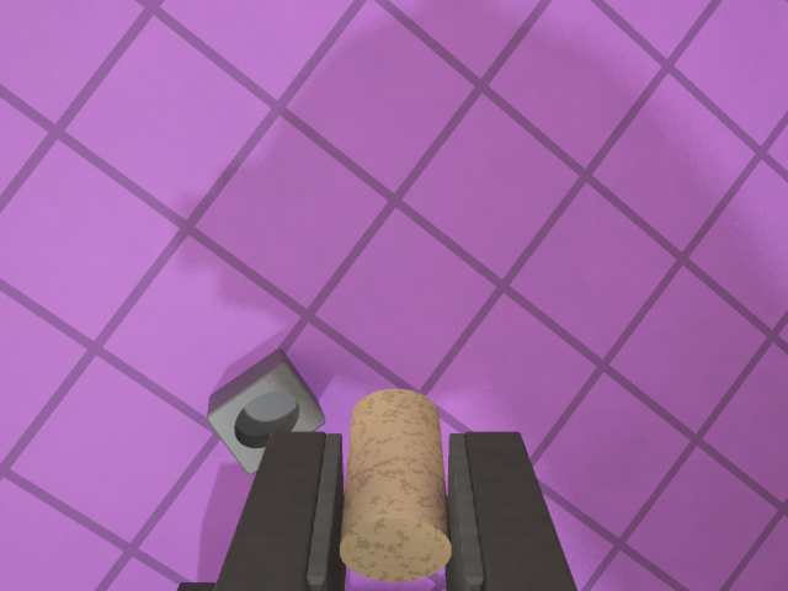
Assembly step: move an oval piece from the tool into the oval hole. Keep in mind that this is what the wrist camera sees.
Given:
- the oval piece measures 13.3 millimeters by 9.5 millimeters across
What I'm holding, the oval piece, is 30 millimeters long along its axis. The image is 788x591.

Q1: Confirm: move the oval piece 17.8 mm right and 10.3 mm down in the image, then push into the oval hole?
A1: No. That move goes the wrong way. Tilt the oval piece's back end 11° right and 17° up in the image, pivoting on its tip. Turn it 32° counterclockwise, as seen from its back end. Move the oval piece 17.8 mm left and 10.3 mm down in the image. Then slide it straight in.
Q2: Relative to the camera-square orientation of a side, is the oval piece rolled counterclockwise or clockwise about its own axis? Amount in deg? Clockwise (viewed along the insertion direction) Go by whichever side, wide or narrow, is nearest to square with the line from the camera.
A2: 0°
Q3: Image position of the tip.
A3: [395, 416]
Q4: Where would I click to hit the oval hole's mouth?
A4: [267, 419]
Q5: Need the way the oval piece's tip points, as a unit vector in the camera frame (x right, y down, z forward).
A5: [0.00, -0.39, 0.92]
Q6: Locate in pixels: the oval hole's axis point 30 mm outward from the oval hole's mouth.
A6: [274, 468]
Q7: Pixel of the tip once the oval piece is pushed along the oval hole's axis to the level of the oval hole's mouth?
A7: [357, 365]
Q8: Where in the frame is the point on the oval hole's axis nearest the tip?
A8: [277, 489]
